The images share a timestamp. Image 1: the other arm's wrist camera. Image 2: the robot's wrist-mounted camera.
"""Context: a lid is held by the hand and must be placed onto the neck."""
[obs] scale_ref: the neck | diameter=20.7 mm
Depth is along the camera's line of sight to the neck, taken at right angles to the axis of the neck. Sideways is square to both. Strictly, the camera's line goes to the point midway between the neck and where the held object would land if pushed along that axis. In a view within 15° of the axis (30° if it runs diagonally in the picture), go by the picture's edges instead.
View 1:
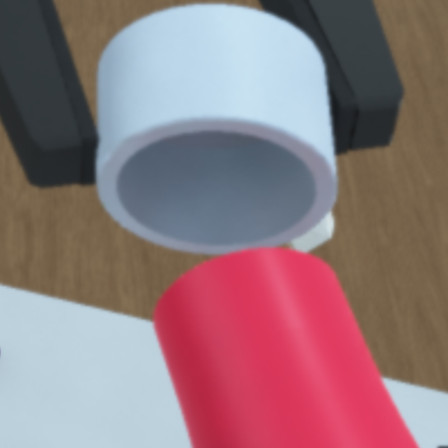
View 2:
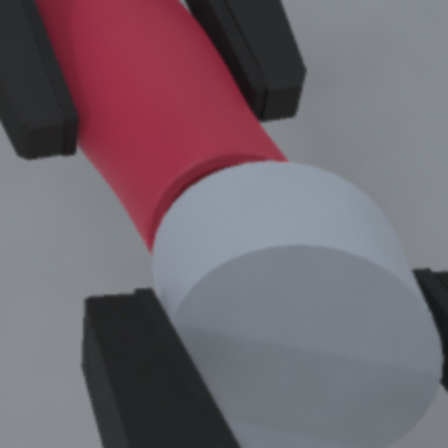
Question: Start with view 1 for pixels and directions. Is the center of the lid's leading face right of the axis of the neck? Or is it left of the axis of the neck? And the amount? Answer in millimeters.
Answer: Right, 1.5 mm
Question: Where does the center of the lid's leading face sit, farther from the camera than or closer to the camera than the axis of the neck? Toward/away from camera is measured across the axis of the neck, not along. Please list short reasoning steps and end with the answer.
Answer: View 1: leading end at (214, 190), neck at (243, 302)
View 2: leading end at (274, 264), neck at (230, 223)
Let g be the gap along the axis, d the offset away from view 1's camera, and s the offset to the right in view 1
s ≈ 1.5 mm
In view 1 it looks 13.0 mm out along the axis: 0.84 g - 0.54 d = 13.0
In view 2 it looks 6.1 mm out along the axis: 0.65 g + 0.49 d - 0.58 s = 6.1
Solving: g = 13.3 mm, d = -3.4 mm
Answer: Closer
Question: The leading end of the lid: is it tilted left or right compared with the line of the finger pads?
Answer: Left
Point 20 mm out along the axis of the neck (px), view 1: (191, 167)
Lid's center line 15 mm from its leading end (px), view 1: (209, 91)
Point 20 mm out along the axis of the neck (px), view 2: (300, 328)
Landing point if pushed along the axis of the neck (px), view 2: (228, 198)
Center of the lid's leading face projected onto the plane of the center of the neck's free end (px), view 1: (250, 282)
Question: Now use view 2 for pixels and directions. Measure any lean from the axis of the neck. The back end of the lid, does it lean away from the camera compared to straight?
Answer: No
